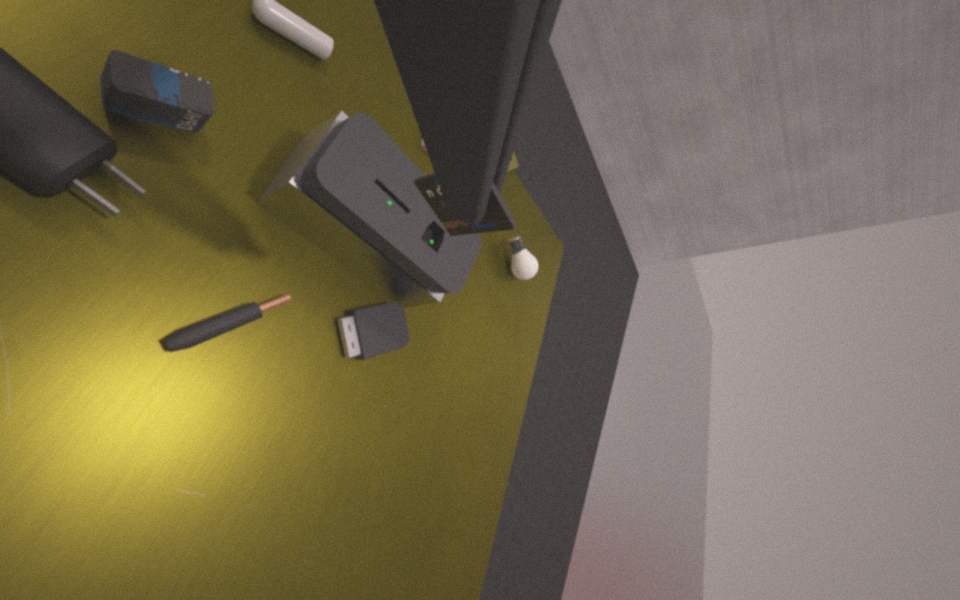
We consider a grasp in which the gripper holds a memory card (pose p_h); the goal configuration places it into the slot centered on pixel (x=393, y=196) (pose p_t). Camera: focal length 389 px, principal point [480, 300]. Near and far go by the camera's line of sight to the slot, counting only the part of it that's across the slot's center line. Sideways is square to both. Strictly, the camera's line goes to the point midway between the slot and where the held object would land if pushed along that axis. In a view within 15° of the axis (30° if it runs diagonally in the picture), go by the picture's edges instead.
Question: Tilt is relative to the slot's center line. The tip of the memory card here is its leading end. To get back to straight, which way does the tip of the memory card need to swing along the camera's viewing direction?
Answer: Toward the camera
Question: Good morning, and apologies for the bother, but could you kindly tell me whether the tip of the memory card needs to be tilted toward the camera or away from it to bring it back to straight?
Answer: Toward
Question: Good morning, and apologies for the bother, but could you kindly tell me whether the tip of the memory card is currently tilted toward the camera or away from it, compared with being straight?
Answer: Away
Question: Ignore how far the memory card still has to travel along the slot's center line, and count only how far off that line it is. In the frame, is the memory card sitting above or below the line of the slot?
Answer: Below
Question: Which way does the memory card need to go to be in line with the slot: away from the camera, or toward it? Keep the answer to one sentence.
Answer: It needs to go away from the camera.
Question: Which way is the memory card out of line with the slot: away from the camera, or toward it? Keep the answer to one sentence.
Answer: It is out of line toward the camera.
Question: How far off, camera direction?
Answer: 33 mm too close to the camera.
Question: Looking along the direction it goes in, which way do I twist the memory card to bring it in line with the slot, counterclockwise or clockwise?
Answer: Twist it 12° counterclockwise.
